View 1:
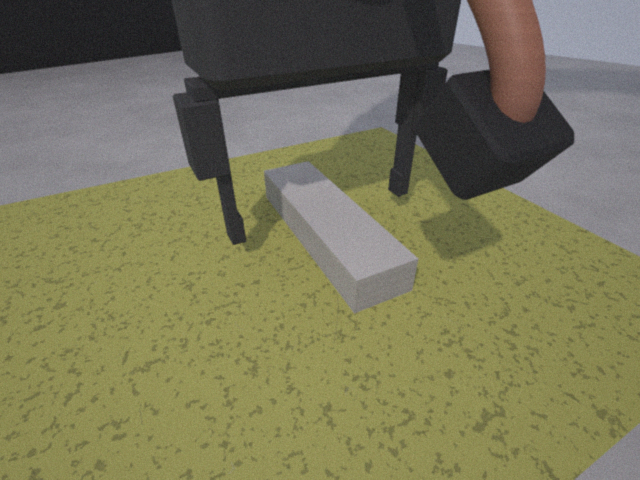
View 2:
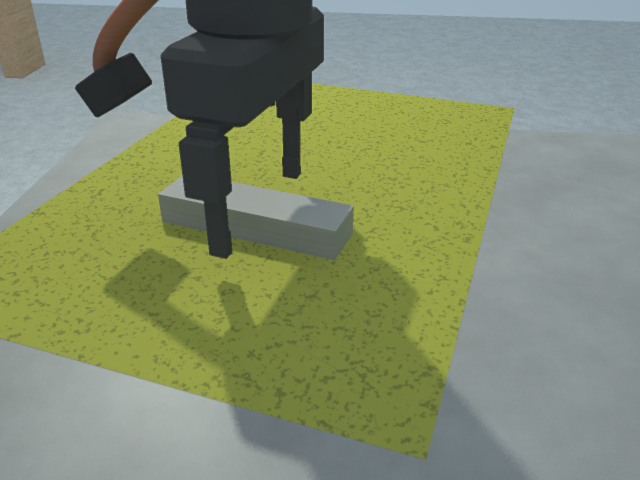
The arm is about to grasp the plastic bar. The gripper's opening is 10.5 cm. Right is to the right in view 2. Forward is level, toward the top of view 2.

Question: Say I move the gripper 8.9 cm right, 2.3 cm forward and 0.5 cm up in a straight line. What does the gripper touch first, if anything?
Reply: The plastic bar
